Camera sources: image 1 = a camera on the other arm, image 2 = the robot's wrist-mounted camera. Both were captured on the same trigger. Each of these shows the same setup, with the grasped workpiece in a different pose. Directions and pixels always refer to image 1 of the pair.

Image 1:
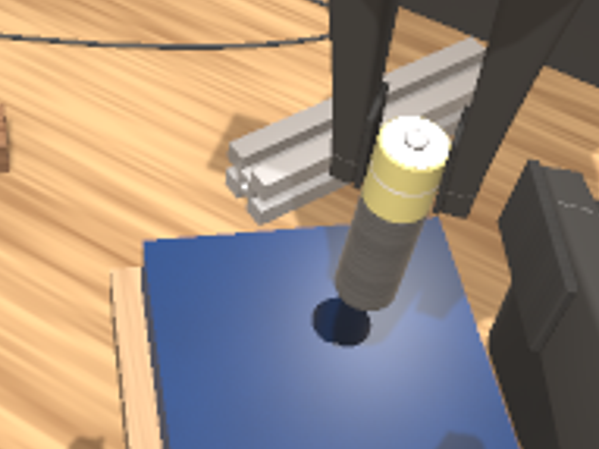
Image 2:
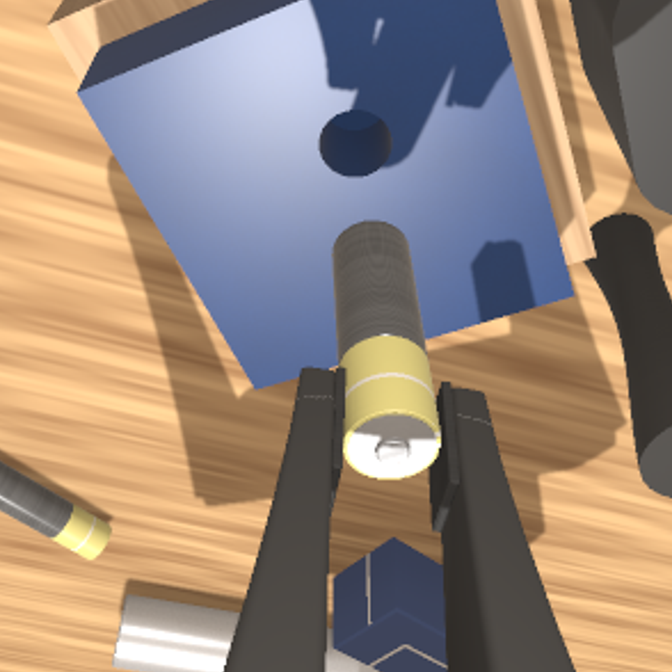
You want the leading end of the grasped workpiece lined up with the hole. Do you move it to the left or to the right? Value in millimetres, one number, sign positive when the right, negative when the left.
-3.1
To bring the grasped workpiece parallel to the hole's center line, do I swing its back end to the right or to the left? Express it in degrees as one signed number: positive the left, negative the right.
2.4
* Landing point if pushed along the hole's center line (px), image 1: (347, 349)

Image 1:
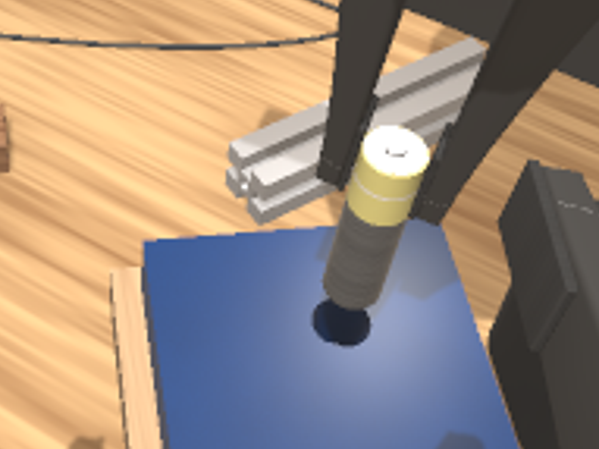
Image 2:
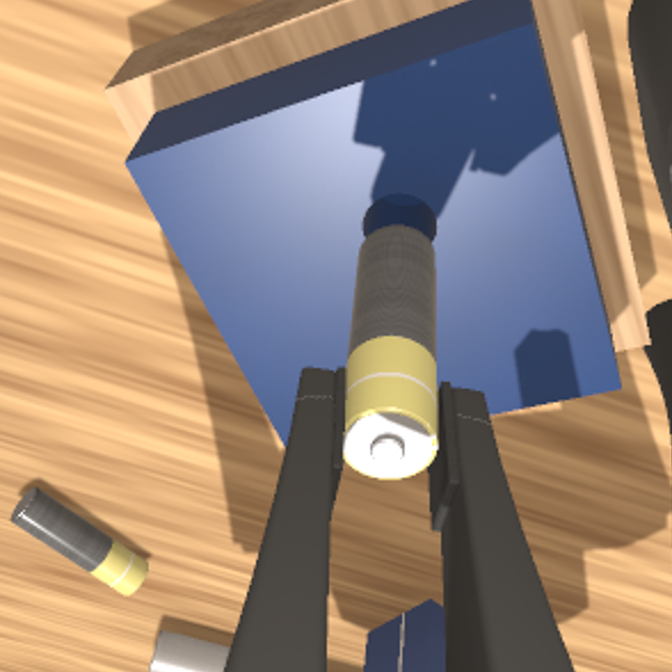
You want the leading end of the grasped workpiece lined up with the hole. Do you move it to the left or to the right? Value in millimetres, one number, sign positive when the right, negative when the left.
-0.2
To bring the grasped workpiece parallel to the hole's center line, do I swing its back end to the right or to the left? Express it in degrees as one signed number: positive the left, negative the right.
2.0
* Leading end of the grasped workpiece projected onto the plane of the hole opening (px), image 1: (343, 316)

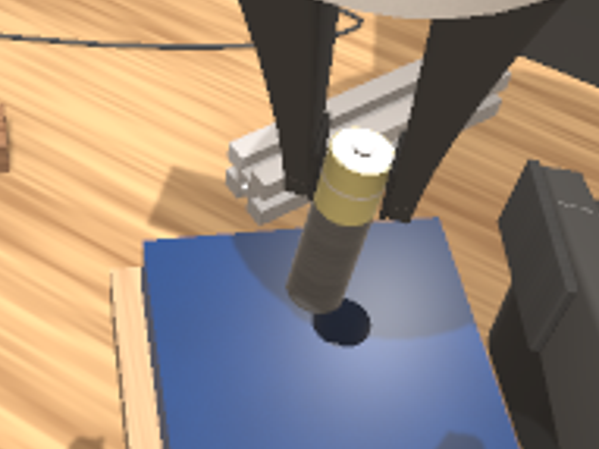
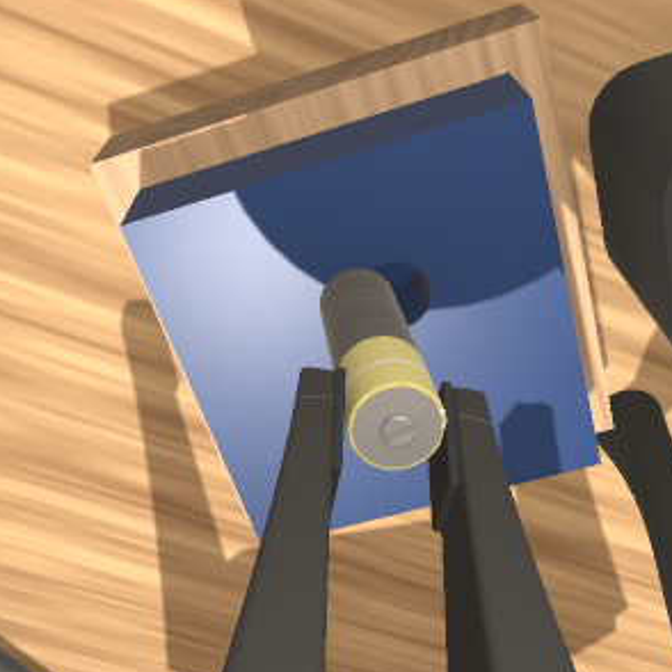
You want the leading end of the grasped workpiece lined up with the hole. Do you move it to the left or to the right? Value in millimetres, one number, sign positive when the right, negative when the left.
8.1
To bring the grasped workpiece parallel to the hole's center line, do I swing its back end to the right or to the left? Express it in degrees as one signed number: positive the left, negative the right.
4.1
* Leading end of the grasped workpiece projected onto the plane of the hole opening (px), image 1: (310, 309)

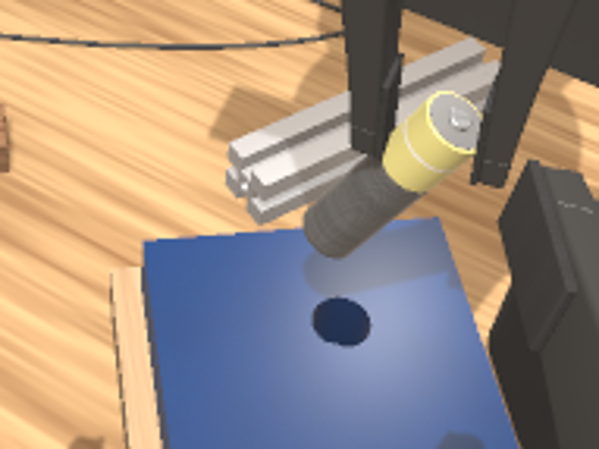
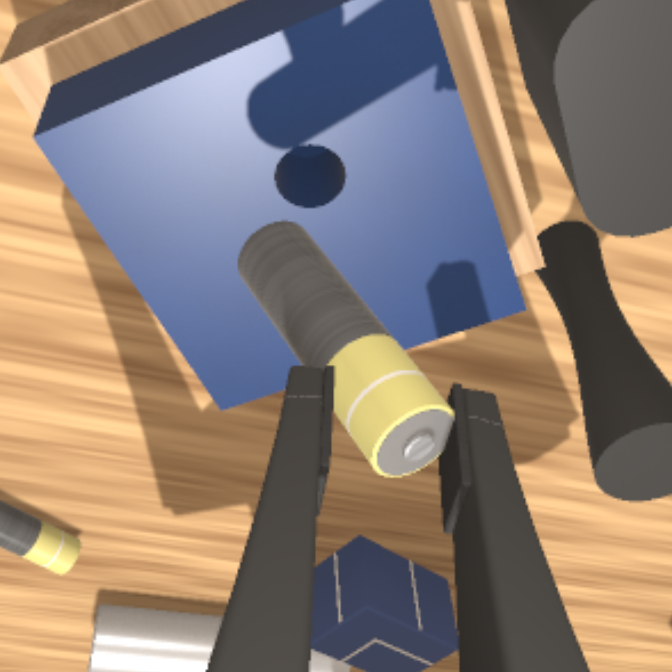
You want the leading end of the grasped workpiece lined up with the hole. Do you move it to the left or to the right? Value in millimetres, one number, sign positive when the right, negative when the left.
7.9
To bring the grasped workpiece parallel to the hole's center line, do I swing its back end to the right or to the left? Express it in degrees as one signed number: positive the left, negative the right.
23.7
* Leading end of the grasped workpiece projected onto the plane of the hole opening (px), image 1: (312, 305)

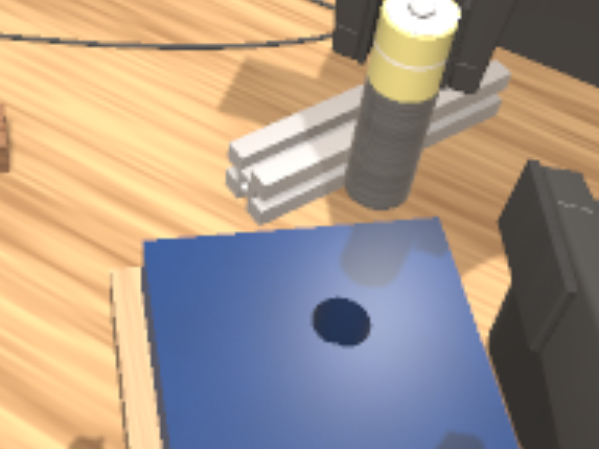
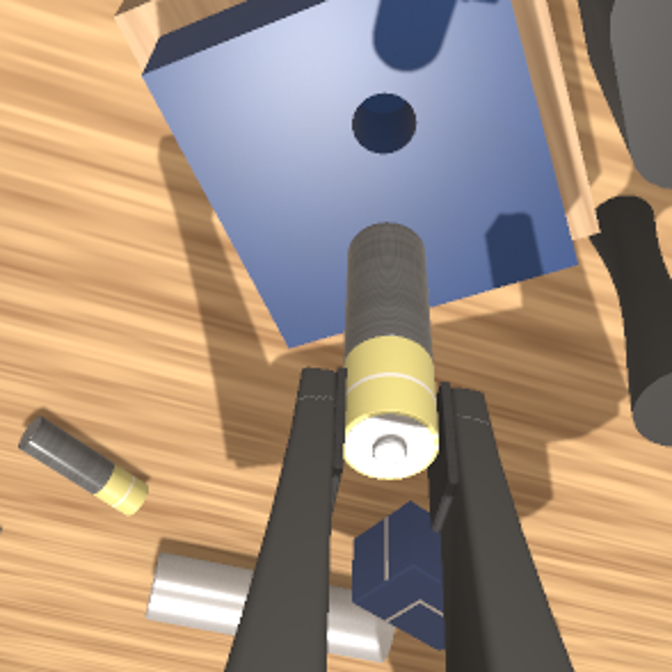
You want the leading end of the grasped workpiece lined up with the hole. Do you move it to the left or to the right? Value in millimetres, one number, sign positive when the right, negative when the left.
0.0
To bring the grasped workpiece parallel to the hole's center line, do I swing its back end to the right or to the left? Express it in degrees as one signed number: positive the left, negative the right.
0.0
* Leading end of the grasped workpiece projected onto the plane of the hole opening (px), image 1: (341, 322)

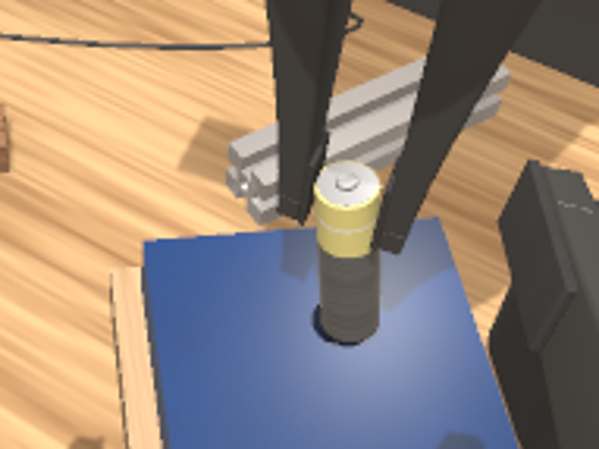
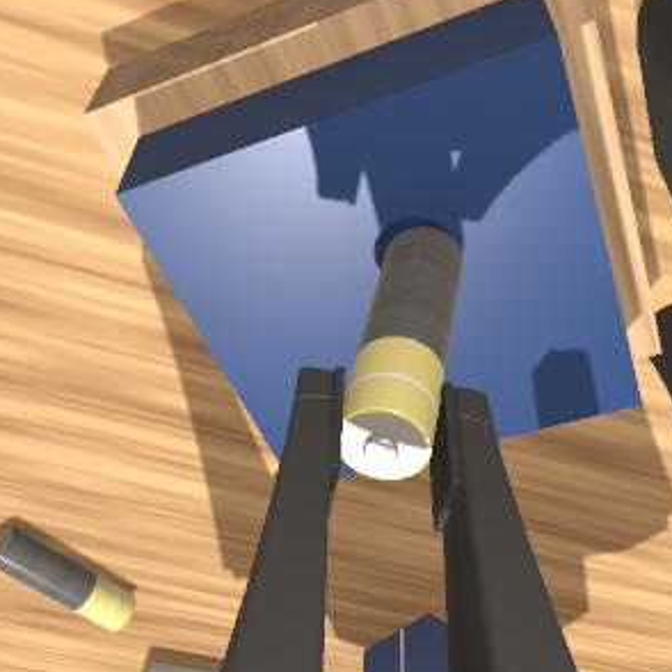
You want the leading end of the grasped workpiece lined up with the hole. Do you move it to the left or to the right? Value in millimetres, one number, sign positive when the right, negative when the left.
-2.0
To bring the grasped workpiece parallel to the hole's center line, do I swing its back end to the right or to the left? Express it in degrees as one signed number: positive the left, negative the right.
-9.4
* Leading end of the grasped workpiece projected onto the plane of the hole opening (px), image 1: (349, 324)
